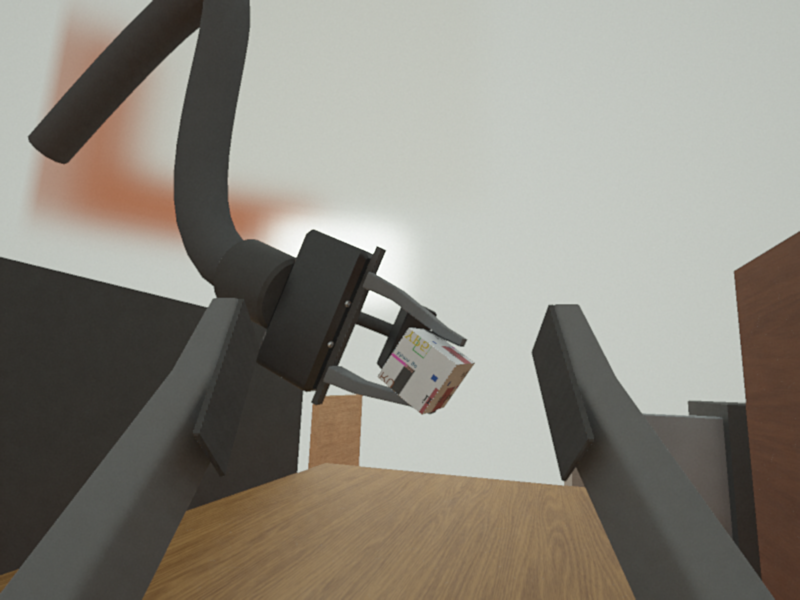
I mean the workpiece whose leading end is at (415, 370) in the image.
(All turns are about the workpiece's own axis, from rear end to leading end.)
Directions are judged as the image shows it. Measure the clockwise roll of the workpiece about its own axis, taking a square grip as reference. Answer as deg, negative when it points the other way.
11

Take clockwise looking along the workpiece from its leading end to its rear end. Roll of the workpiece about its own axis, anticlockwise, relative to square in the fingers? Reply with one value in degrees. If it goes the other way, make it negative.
-11

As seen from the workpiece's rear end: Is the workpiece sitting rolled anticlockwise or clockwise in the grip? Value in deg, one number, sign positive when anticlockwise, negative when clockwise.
11
